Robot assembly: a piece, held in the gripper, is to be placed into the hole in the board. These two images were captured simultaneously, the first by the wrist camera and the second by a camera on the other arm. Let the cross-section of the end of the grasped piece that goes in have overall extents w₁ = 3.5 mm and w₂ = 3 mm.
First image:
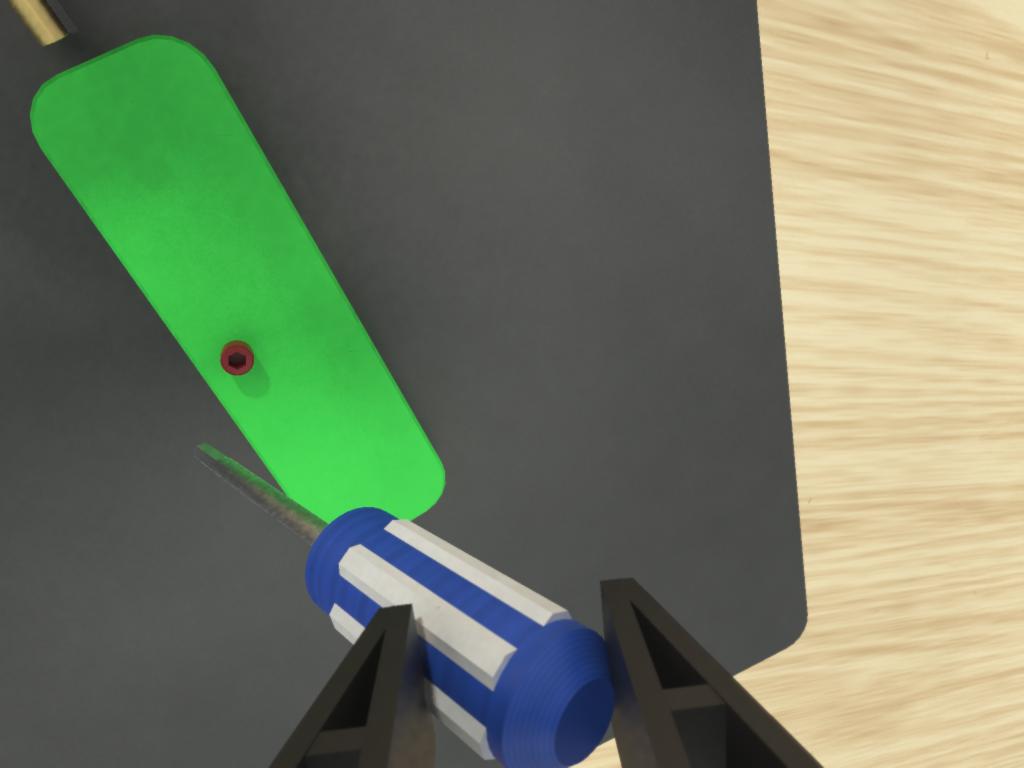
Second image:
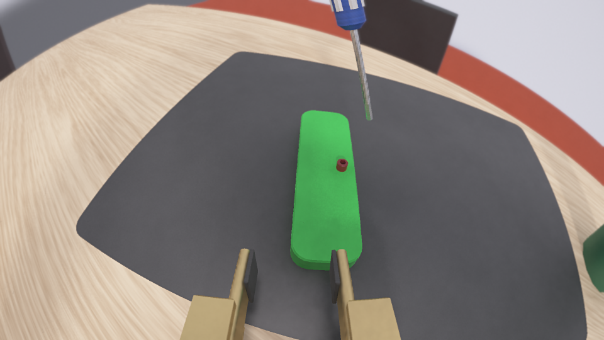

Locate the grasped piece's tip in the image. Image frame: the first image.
x=202, y=451
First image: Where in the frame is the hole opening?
x=237, y=360
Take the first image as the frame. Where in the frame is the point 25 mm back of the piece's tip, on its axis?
x=261, y=493
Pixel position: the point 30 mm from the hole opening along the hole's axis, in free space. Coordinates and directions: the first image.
x=237, y=401
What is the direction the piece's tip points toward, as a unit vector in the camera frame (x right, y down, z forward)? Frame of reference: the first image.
[-0.67, -0.18, 0.72]
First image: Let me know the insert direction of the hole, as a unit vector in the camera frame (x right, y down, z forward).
[-0.35, -0.27, 0.90]
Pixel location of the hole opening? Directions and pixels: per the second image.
x=342, y=162
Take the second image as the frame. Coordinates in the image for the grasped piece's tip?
x=369, y=119
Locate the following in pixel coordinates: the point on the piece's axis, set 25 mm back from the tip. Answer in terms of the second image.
x=362, y=76
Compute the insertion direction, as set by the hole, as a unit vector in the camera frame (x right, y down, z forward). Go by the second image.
[-0.08, 0.67, 0.74]
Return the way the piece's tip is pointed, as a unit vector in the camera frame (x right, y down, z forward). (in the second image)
[0.27, 0.75, 0.61]
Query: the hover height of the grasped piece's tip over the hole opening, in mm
30.4
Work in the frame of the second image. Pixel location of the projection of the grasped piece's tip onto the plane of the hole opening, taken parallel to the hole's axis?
x=357, y=158
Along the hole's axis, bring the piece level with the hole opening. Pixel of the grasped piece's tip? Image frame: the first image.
x=208, y=401
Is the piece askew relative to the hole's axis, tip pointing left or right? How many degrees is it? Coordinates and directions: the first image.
21° left
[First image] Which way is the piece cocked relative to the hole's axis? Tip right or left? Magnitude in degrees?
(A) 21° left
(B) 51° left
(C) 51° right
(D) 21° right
A
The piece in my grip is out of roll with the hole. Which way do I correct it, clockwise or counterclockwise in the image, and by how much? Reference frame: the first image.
Counterclockwise, by 19°.
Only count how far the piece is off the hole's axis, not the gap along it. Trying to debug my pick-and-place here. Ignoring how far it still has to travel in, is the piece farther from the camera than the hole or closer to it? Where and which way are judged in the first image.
Farther
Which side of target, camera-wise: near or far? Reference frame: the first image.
Far.
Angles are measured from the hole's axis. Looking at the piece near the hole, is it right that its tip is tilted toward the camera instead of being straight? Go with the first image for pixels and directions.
No
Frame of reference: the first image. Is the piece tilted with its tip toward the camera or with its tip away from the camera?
It's tilted 6° with its tip away from the camera.
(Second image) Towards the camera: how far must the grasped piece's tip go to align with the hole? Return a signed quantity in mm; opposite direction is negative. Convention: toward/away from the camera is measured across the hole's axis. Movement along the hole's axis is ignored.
7.3
